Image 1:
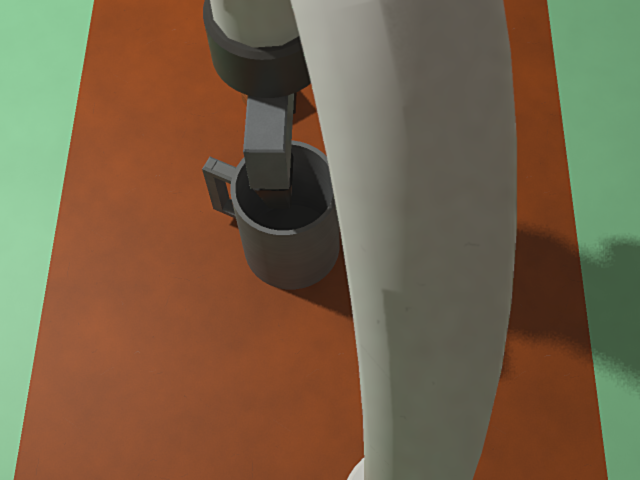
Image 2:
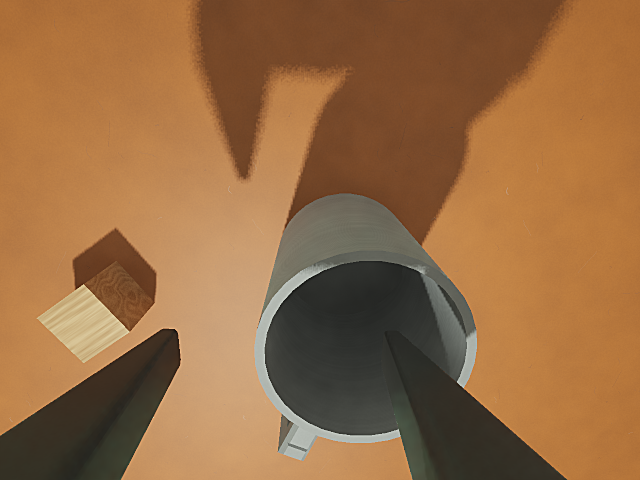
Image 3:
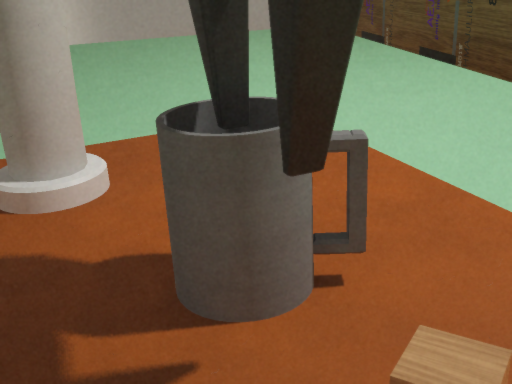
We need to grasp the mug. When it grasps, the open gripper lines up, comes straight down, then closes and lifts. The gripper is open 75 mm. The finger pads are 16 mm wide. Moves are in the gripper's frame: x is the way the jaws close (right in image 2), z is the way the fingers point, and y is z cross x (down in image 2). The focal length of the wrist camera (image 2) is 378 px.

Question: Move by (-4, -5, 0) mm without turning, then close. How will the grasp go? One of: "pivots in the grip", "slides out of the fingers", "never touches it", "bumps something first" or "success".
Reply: success

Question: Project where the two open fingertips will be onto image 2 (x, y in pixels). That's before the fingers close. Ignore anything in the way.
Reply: (168, 335) and (372, 336)
